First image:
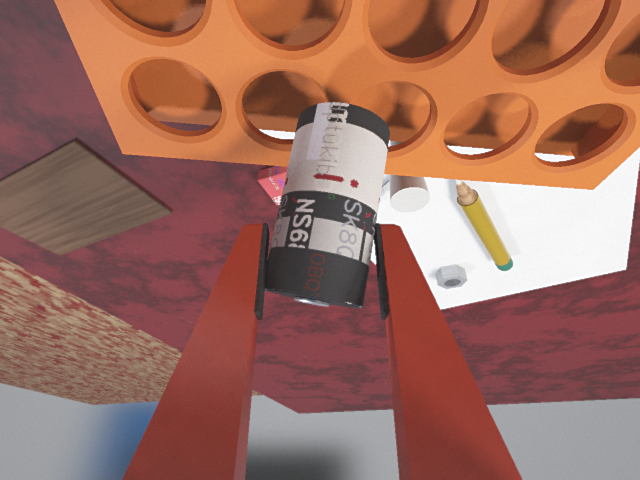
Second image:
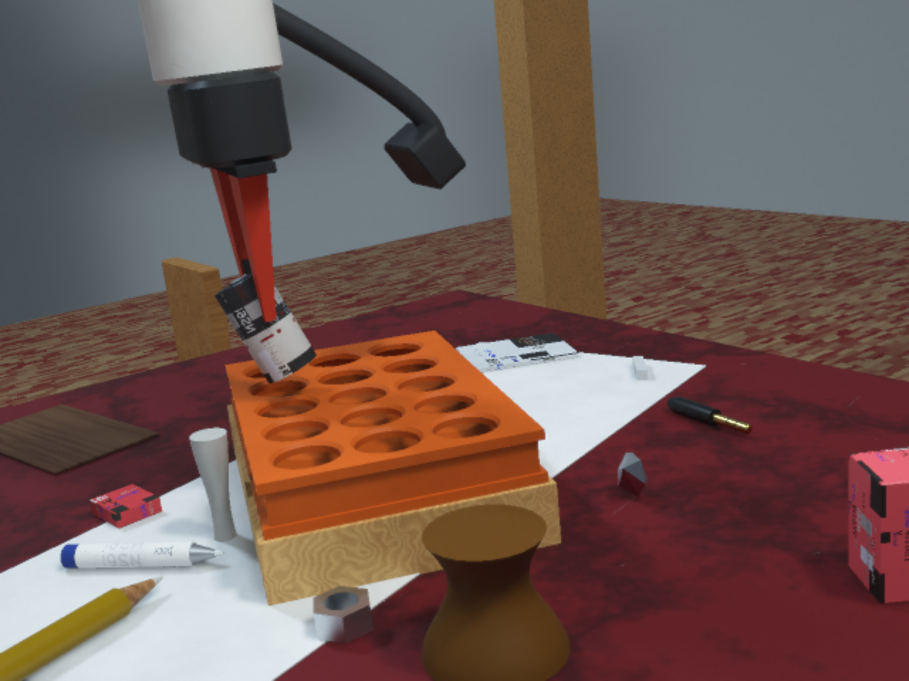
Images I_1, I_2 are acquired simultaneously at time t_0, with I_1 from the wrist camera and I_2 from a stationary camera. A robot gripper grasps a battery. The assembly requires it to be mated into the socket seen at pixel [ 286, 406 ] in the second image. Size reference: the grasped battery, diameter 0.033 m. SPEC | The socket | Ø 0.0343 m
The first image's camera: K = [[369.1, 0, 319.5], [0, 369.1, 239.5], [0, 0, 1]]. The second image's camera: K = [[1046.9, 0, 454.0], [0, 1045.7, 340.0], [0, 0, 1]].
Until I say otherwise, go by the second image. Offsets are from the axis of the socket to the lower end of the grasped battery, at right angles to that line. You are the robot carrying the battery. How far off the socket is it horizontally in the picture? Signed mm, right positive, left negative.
+6.5 mm
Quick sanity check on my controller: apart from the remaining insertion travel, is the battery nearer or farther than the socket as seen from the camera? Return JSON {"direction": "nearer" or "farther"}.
{"direction": "farther"}
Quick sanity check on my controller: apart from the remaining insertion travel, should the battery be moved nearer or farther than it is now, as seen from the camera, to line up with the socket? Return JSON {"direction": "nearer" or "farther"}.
{"direction": "nearer"}
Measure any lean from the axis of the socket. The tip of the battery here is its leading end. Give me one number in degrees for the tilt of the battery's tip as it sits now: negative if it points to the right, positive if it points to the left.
-23°
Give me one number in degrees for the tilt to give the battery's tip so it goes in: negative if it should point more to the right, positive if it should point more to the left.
+23°
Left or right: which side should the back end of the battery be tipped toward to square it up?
Right
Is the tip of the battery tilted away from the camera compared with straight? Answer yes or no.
no
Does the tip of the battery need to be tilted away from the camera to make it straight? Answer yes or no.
yes
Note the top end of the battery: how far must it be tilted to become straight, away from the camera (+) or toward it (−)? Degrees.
-7°
